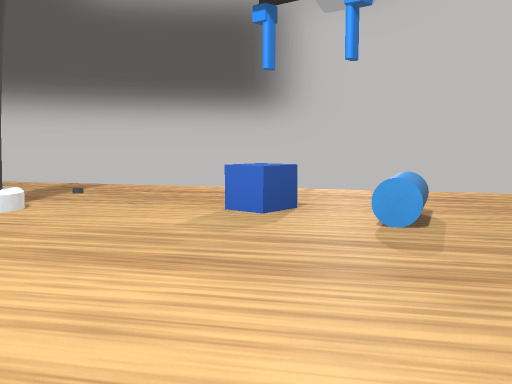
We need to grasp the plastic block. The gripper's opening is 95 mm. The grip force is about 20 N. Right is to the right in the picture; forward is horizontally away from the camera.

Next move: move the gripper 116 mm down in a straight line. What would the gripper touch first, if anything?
The plastic block
